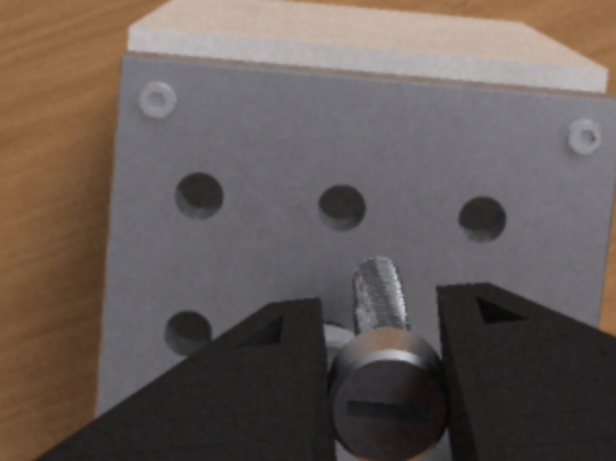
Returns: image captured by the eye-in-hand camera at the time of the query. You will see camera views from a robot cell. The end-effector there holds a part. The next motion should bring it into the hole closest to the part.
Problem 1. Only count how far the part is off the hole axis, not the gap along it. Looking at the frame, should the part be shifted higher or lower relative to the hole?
Higher
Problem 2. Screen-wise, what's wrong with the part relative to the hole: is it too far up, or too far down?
It's too far down on the screen.
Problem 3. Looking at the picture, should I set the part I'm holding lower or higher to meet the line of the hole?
higher
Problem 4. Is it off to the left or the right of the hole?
right
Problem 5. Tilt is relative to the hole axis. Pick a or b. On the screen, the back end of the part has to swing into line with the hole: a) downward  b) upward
b
